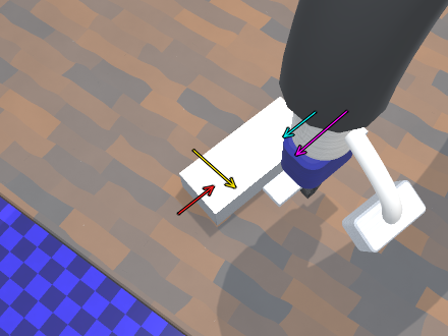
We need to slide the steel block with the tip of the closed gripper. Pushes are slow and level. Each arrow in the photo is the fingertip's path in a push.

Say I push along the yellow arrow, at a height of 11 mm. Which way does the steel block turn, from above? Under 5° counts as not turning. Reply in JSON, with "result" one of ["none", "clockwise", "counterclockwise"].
{"result": "counterclockwise"}
